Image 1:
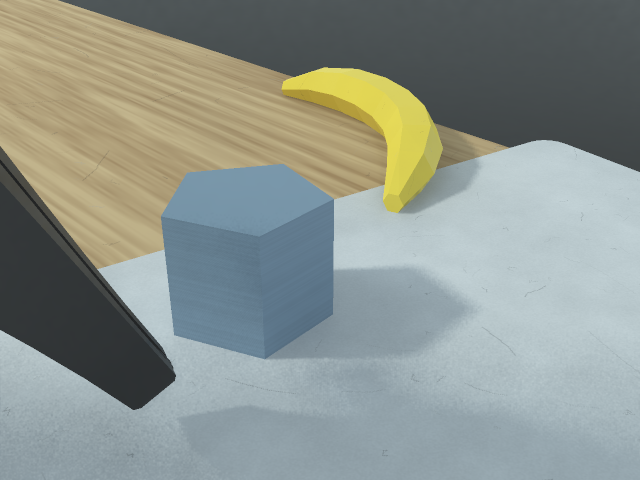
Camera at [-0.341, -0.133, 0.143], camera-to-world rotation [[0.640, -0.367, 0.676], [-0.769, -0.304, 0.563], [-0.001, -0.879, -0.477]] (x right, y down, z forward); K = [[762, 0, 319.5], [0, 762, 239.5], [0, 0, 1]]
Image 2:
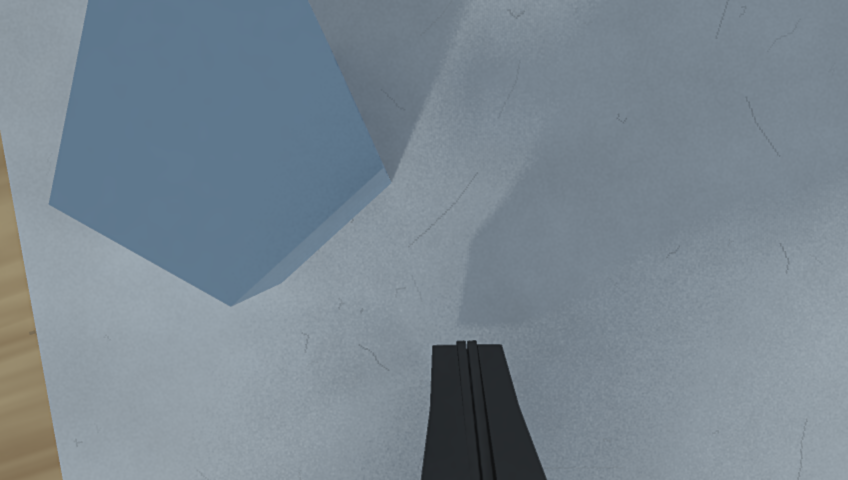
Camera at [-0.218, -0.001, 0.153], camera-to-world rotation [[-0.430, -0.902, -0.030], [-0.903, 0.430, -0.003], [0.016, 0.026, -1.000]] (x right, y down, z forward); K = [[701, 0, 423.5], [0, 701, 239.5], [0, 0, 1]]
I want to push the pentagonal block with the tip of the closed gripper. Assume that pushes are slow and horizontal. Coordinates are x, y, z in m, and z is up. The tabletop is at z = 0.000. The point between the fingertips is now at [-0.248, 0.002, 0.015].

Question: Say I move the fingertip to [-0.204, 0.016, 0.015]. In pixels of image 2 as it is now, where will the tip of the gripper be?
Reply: [306, 198]

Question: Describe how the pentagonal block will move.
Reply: It slides along with almost no turn.

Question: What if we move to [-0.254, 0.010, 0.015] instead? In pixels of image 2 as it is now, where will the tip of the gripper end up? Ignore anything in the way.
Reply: [442, 412]

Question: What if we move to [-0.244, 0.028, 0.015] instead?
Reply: [336, 404]
